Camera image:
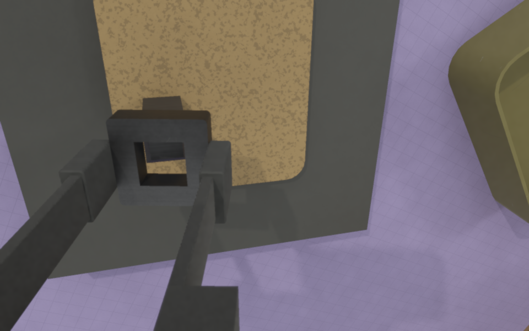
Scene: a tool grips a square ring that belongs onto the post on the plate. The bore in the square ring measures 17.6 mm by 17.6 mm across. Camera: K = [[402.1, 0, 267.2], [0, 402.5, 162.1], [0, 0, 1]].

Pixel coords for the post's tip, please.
(166, 144)
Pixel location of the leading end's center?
(167, 153)
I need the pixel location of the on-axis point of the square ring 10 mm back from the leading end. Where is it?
(161, 164)
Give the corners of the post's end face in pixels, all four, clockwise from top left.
(147, 130), (181, 127), (183, 157), (151, 160)
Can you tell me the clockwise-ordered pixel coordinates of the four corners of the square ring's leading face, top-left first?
(115, 109), (210, 110), (215, 192), (128, 191)
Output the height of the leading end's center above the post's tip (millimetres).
5.7 mm
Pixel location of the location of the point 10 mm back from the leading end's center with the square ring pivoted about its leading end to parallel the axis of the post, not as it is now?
(168, 164)
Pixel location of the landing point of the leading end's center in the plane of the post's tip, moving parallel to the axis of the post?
(167, 147)
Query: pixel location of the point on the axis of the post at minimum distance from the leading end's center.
(166, 149)
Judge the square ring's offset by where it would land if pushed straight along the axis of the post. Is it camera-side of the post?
No.
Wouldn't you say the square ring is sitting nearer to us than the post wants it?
No
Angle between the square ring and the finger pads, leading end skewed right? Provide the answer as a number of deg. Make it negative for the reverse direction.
0
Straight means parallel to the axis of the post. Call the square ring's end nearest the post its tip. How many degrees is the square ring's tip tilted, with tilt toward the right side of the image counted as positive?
15°
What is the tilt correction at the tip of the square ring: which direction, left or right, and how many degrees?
Left, 15°
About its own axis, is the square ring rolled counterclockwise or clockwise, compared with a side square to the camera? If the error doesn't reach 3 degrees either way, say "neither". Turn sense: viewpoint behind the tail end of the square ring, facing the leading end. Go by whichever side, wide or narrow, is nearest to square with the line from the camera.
counterclockwise
